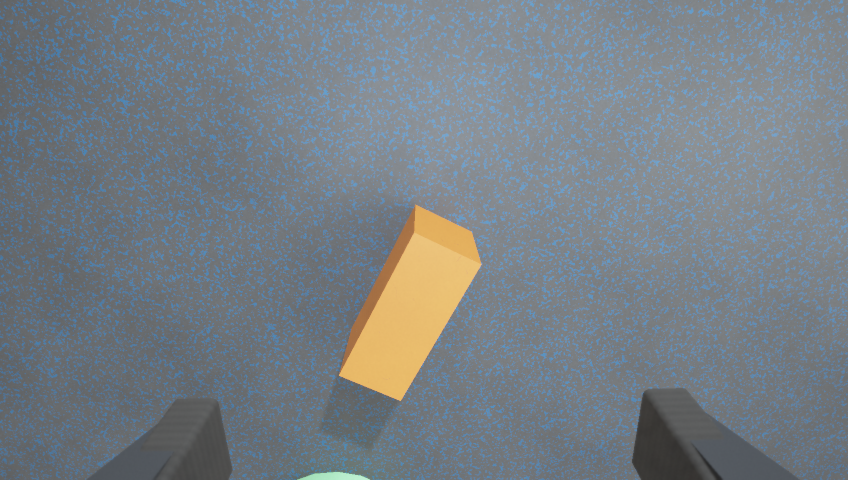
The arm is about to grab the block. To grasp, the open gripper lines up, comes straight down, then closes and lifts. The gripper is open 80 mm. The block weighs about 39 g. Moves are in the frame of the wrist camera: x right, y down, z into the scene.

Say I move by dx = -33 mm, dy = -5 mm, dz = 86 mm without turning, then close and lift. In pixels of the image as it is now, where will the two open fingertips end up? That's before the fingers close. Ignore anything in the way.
[233, 327] and [445, 322]

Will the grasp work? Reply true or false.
true

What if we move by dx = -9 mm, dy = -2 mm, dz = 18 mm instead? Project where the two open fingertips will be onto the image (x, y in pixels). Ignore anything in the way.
[220, 395] and [561, 388]
